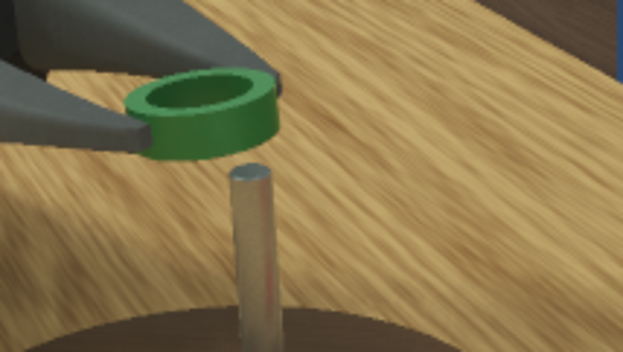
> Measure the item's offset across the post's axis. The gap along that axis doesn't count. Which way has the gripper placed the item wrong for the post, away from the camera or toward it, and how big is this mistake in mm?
Away from the camera, 3 mm.
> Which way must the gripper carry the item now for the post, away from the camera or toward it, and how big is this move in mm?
Toward the camera, 3 mm.
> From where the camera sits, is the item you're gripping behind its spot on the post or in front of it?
Behind
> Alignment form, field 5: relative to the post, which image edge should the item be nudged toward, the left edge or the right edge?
Right edge
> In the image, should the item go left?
No
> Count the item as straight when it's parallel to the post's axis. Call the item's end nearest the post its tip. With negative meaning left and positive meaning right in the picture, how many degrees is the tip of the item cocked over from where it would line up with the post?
3°
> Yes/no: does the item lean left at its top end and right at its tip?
yes
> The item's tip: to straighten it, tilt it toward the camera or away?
Away, by 3°.
